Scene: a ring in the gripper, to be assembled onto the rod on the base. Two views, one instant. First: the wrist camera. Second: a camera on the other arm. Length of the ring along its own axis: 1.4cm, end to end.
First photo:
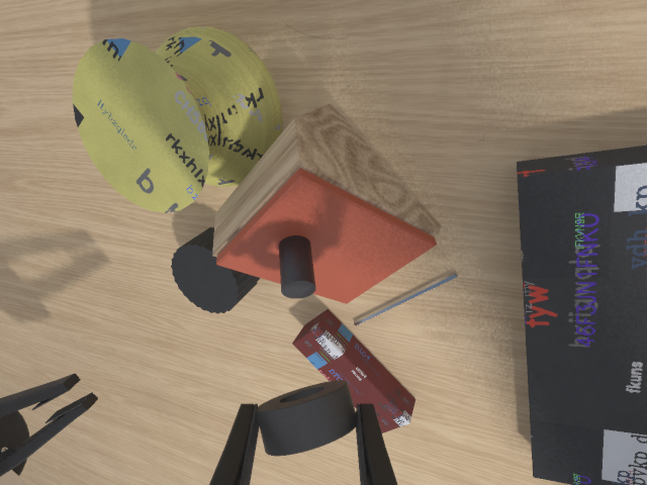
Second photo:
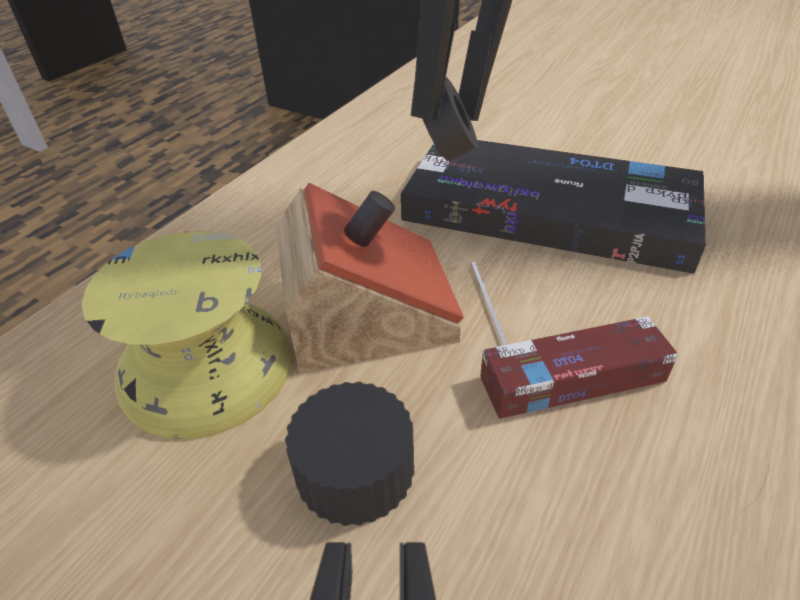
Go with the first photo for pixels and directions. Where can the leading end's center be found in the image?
(302, 394)
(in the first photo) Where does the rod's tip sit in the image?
(298, 290)
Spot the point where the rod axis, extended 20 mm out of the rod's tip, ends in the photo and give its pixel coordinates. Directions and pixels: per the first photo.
(302, 333)
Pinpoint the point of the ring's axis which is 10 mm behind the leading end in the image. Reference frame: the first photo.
(309, 423)
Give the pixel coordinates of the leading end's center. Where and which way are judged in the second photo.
(433, 127)
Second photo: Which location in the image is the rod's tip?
(382, 200)
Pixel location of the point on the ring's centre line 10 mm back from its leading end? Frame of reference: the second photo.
(453, 116)
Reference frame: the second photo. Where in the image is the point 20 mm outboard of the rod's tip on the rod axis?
(406, 168)
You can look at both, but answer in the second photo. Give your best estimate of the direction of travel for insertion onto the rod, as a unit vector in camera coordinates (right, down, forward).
[-0.57, 0.69, 0.45]
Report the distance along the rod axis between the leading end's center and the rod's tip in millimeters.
43.2 mm
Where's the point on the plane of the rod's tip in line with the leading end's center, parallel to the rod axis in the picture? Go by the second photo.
(380, 200)
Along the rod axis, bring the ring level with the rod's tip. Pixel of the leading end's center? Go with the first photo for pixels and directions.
(293, 290)
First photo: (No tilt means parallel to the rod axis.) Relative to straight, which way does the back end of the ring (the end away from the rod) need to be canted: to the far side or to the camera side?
Camera side
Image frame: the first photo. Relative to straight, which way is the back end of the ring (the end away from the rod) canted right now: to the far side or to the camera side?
Far side
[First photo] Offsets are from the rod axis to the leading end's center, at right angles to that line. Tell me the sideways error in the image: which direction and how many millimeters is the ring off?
Left, 2.1 mm
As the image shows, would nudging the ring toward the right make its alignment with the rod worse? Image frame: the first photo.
No
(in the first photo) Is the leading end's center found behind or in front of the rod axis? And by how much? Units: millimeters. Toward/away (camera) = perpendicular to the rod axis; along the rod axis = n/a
0.2 mm in front
